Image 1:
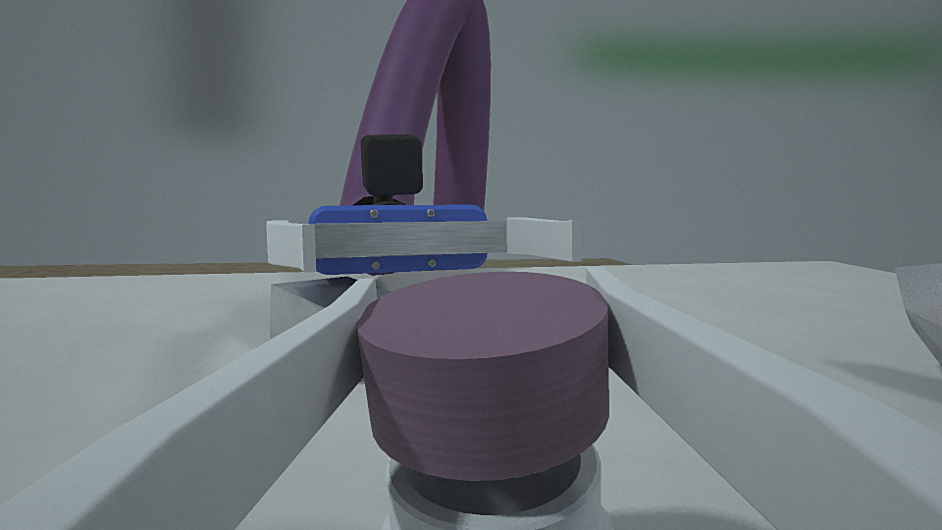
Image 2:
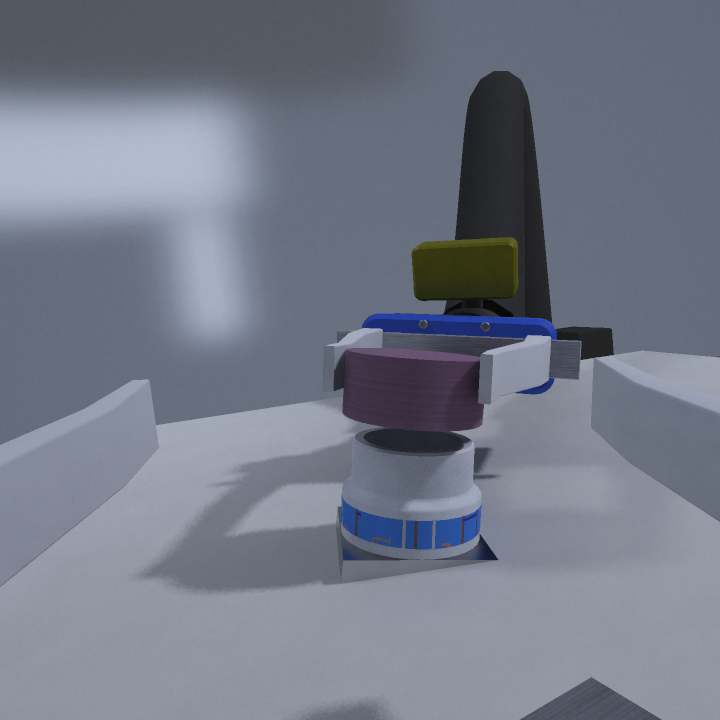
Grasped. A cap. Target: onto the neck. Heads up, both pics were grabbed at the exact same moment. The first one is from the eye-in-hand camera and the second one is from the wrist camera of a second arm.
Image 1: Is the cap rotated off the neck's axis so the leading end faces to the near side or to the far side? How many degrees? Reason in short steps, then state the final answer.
Leading end at [489, 406]
20 mm back along its center line: [482, 328]
If it were straight, that would be at [485, 327]
The difference has a component of 0.6 px to the near side
At about 1.53 px/mm, that's 0.6 / 1.53 = 0.4 mm
Its tail end leans asin(0.4 / 20) = 1° that way, so its leading end points to the far side
Answer: Far side, 1°
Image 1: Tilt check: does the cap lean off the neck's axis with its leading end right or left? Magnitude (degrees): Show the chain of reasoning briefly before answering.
Leading end at [489, 406]
20 mm back along its center line: [482, 328]
If it were straight, that would be at [485, 327]
The difference has a component of 2.6 px left
At about 4.35 px/mm, that's 2.6 / 4.35 = 0.6 mm
Its tail end leans asin(0.6 / 20) = 2° that way, so its leading end points right
Answer: Right, 2°
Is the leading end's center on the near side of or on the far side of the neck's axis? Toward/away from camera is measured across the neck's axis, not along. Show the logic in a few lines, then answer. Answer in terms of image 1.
Image 1: leading end at [489, 406], neck at [492, 455]
Image 2: leading end at [411, 417], neck at [413, 438]
Let g be the gap along the axis, d the offset away from image 1's camera, and s the offset to the right in image 1
s ≈ -0.1 mm
In image 1 it looks 11.1 mm out along the axis: 0.84 g + 0.55 d = 11.1
In image 2 it looks 8.6 mm out along the axis: 0.98 g - 0.21 d + 0.05 s = 8.6
Solving: g = 9.9 mm, d = 5.1 mm
Answer: Far side
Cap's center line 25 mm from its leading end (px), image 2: [416, 354]
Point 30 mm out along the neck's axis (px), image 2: [416, 365]
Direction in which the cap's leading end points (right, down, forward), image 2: [-0.07, 0.99, 0.08]
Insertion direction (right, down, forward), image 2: [-0.03, 1.00, 0.09]
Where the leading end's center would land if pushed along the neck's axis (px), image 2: [410, 441]
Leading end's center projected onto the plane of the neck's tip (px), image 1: [490, 443]
